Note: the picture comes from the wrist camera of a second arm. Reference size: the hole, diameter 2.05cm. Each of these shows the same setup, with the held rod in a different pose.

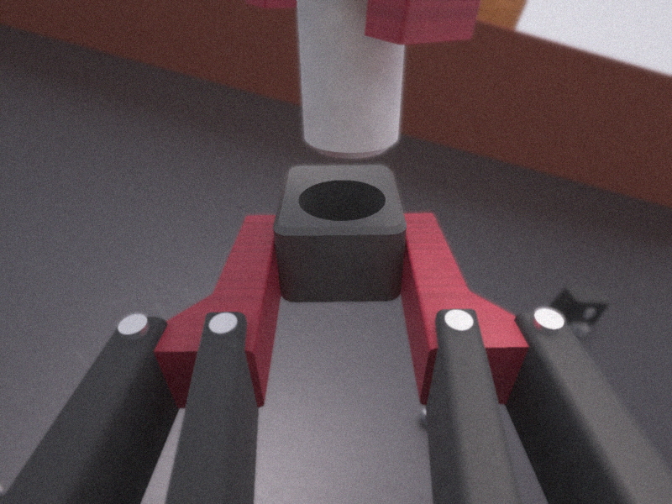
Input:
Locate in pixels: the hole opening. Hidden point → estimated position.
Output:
(341, 198)

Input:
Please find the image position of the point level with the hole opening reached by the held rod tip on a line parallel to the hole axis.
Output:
(350, 200)

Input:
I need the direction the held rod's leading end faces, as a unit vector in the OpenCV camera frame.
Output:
[0.01, 0.84, 0.55]

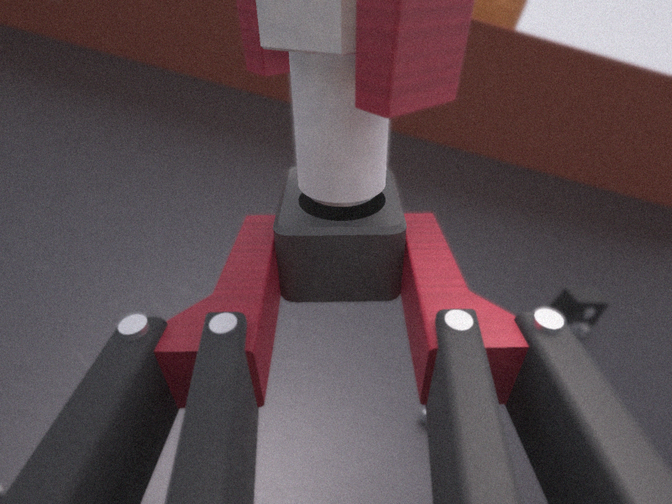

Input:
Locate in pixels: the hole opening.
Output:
(341, 198)

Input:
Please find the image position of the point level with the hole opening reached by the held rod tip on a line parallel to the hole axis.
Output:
(341, 198)

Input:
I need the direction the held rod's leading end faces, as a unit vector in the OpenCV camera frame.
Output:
[0.01, 0.82, 0.57]
